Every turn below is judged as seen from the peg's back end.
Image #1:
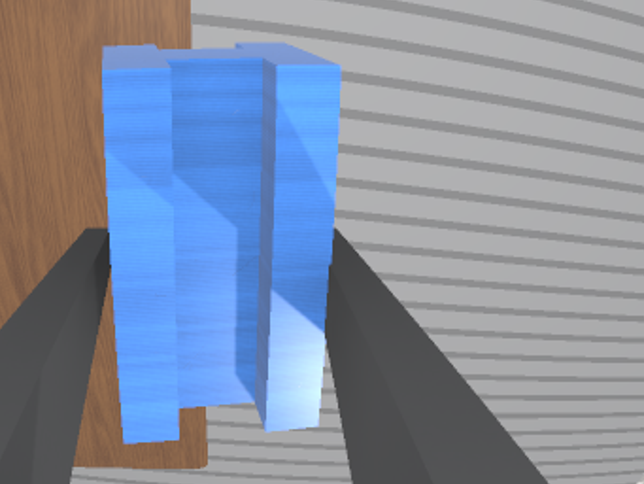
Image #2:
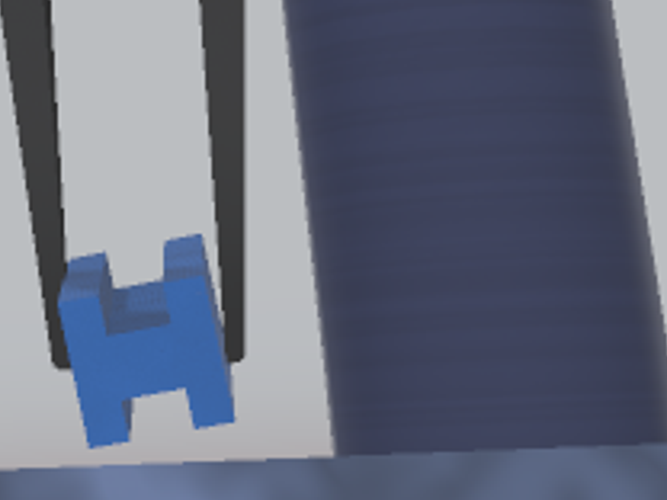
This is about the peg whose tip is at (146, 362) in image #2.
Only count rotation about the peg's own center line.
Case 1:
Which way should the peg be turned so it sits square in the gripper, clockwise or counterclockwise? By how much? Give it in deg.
counterclockwise, 8.1 degrees
